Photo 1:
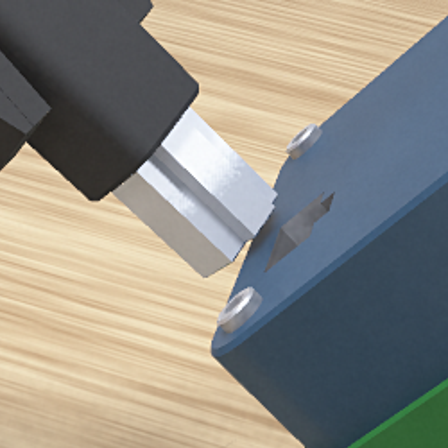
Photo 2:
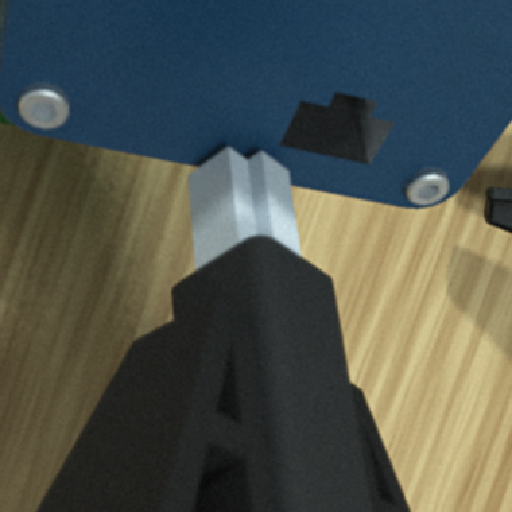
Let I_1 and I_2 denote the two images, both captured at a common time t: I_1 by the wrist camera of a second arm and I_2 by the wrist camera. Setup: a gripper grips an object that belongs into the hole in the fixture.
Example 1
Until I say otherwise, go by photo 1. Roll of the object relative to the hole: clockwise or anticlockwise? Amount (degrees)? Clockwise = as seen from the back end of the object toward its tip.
Clockwise, 29°
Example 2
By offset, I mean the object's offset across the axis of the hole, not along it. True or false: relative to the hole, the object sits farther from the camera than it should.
True
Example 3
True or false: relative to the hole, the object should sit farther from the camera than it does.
False
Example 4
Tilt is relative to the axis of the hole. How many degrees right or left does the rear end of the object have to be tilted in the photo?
2° right.
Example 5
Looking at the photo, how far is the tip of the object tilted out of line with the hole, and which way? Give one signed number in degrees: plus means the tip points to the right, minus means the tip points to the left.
2°
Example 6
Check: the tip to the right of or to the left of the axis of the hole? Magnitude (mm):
Left, 4.8 mm
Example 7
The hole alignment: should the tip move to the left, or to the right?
Right
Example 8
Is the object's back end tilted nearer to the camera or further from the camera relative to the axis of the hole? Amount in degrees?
0°
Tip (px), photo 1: [242, 237]
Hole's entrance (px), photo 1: [294, 231]
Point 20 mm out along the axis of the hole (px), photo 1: [165, 93]
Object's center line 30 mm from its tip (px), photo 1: [46, 49]
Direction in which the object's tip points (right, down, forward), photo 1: [0.70, 0.61, 0.38]
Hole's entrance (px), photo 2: [336, 134]
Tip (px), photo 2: [240, 183]
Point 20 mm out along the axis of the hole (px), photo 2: [361, 267]
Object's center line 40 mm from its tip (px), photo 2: [276, 485]
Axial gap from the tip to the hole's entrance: 1.3 mm
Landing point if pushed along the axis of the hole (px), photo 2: [239, 175]
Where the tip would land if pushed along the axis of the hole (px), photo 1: [249, 245]
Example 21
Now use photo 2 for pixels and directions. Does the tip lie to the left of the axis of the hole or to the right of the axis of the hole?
Left
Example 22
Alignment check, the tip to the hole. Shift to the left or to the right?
Right
